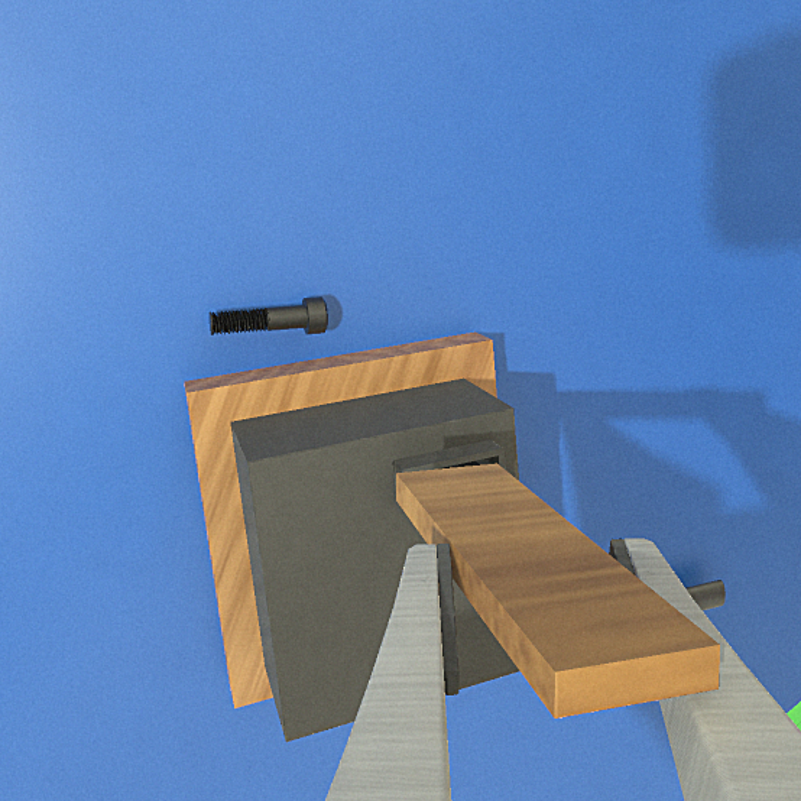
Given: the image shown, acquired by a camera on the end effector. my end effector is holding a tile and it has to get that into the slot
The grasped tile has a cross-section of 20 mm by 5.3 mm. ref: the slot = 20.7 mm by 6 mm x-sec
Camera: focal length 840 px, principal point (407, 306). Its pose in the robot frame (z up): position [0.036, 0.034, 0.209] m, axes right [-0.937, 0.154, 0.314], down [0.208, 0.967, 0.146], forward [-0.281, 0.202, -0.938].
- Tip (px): (447, 481)
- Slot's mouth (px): (455, 478)
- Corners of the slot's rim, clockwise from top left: (408, 475), (498, 455), (500, 481), (411, 501)
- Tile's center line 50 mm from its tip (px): (561, 599)
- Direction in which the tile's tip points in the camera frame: [-0.25, -0.11, 0.96]
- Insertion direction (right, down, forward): [-0.31, -0.15, 0.94]
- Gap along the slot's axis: 19 mm
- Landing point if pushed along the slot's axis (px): (414, 450)
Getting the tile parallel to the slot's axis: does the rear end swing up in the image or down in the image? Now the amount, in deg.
Down, 2 degrees
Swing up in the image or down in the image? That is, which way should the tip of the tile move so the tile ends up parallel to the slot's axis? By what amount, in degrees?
Up, 2 degrees
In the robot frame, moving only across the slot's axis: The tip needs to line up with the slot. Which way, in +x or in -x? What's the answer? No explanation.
-x
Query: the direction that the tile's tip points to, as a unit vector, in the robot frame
[-0.05, 0.05, -1.00]
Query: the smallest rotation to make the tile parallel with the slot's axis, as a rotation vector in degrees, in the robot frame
[-3, -3, 0]
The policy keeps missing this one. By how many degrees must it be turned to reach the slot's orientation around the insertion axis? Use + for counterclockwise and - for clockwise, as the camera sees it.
6°
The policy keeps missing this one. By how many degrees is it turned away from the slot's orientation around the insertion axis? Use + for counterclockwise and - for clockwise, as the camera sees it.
-6°
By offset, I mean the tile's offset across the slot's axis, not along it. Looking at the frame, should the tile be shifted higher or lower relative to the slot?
Lower
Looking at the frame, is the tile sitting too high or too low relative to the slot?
Too high
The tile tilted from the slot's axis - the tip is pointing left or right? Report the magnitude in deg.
Right, 3 degrees
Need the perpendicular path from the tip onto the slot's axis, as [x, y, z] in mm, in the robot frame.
[-8.1, 8.7, 0.0]
